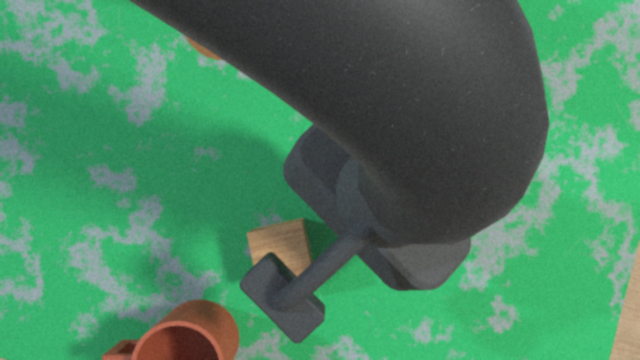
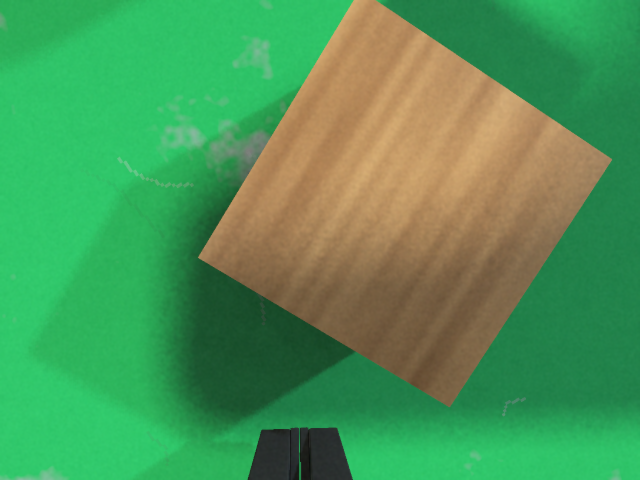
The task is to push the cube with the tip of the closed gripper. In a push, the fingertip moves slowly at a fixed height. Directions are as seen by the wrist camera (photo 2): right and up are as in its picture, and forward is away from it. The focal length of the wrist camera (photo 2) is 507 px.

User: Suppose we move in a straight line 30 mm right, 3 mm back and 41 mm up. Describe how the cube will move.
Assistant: It slides, and turns counterclockwise by about 35° (seen from above).
